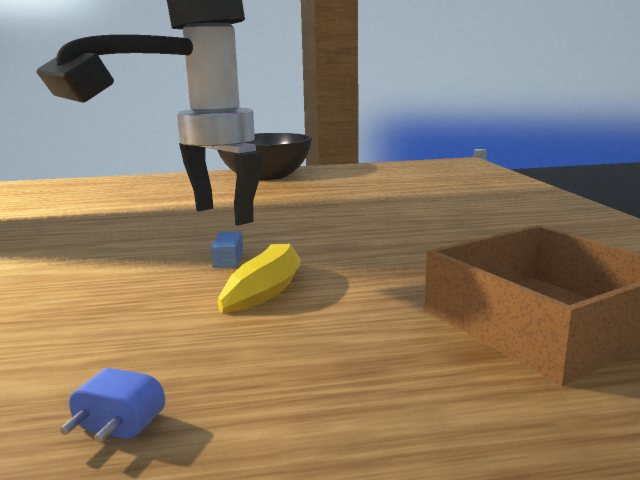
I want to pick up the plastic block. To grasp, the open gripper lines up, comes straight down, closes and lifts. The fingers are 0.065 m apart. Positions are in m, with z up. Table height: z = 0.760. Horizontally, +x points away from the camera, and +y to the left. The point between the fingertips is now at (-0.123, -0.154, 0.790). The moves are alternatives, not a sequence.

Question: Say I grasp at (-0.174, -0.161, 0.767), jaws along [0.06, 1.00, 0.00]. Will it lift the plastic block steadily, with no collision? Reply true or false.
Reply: true

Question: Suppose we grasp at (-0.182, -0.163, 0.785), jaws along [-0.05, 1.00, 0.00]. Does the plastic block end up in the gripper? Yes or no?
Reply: No

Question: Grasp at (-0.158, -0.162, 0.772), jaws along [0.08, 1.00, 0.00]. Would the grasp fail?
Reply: No.

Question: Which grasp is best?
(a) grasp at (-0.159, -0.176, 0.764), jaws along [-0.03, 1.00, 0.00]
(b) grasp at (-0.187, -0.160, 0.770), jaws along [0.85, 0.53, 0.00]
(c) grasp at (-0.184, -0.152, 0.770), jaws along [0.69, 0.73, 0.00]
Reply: (a)

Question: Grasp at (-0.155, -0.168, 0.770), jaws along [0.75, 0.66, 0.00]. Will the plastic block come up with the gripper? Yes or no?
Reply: Yes

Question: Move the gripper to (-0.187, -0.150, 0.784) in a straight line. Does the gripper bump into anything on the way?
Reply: No
